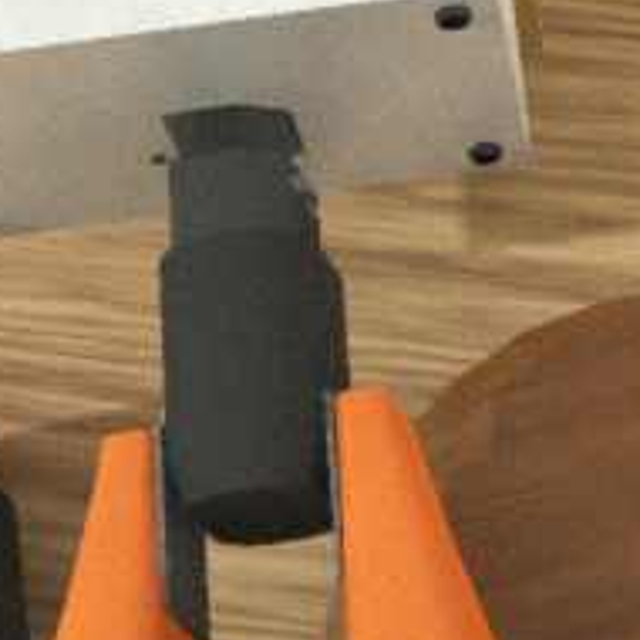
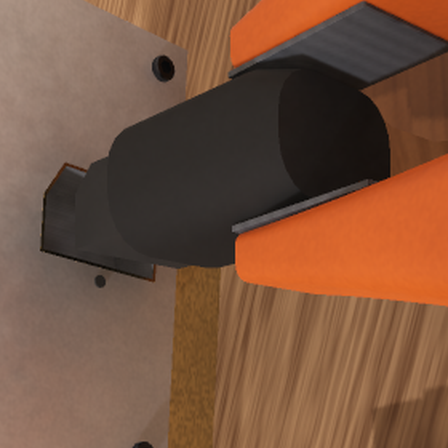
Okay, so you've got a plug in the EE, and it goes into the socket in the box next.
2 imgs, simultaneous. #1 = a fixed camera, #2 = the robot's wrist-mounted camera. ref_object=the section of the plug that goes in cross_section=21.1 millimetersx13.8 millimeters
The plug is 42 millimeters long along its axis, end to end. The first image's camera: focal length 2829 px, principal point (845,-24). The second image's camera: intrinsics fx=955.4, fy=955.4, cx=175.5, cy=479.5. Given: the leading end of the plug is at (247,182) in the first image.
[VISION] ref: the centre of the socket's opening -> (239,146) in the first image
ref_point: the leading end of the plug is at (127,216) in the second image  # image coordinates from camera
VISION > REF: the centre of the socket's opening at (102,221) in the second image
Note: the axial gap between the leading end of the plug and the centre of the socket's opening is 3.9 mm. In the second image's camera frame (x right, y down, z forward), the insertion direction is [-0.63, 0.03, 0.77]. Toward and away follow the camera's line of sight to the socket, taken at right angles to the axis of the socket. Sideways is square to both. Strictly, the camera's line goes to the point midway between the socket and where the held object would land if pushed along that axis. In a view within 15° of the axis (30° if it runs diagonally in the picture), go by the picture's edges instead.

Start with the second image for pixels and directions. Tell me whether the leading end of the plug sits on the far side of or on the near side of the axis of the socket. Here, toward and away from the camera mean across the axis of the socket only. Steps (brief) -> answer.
The second image: leading end at (127,216), socket at (102,221)
The first image: leading end at (247,182), socket at (239,146)
Let g be the gap along the axis, d the offset away from the second image's camera, and s the offset downward in the second image
s ≈ 0.7 mm
In the second image it looks 4.0 mm out along the axis: 0.62 g + 0.78 d = 4.0
In the first image it looks 4.4 mm out along the axis: 0.89 g + 0.35 d + 0.3 s = 4.4
Solving: g = 3.9 mm, d = 2.0 mm
=> far side
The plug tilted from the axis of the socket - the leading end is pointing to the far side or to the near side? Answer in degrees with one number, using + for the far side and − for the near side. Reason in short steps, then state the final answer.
If it were straight, the plug would be seen about 40° from end-on
It's seen about 42° from end-on
Its rear end leans 42 - 40 = 2° to the far side, so its leading end points to the near side
=> -2
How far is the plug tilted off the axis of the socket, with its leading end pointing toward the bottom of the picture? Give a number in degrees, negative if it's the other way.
-2
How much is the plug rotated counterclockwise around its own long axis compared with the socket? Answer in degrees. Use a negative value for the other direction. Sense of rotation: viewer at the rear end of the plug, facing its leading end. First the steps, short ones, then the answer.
Across its leading end, its midline runs from (127,173) to (128,259)
Matched to the socket, that would run from (130,174) to (125,259)
So it's rolled about 5° counterclockwise
=> 5
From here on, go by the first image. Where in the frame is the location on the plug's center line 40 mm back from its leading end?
(265,496)
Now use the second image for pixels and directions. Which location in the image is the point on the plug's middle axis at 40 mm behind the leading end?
(323,149)
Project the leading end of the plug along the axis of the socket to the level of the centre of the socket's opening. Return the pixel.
(113,222)
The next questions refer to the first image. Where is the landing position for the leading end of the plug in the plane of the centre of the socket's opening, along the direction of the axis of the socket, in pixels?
(246,153)
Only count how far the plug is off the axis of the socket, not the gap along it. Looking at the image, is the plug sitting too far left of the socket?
No
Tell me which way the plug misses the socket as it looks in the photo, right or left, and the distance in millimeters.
Right, 0.7 millimeters
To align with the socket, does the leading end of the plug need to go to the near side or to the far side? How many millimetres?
near side, 2.0 mm
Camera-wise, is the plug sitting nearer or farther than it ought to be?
farther
